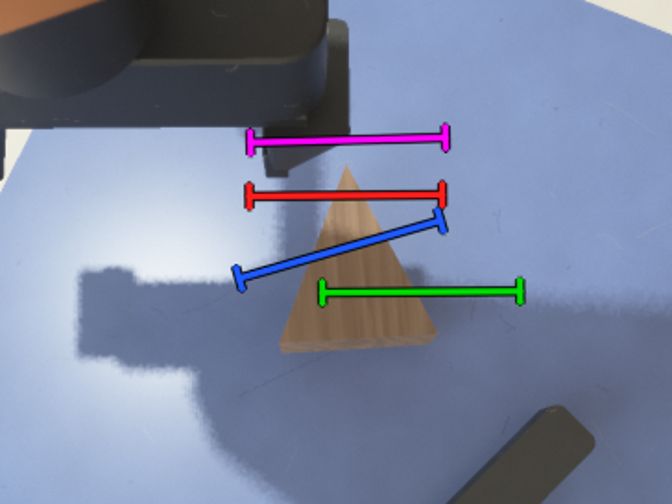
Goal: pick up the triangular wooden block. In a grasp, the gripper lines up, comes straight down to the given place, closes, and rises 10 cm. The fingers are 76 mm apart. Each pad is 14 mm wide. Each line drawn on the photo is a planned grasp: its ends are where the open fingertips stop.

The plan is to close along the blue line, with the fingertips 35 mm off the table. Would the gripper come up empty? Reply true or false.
true
